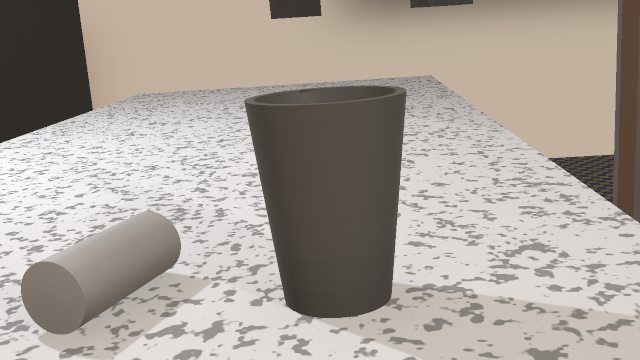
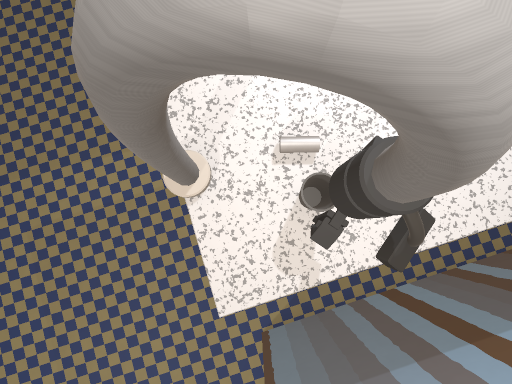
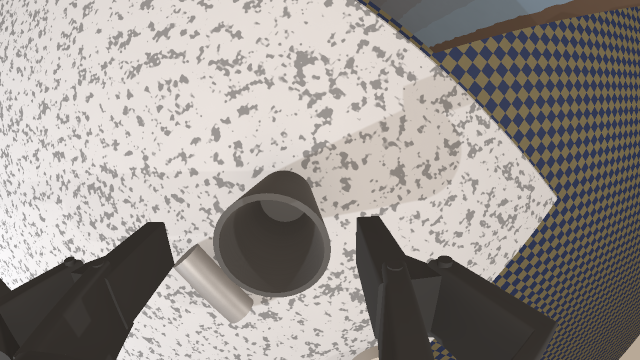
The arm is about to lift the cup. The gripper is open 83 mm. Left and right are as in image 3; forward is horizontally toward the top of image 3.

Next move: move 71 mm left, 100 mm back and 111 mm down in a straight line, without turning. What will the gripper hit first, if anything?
The cup
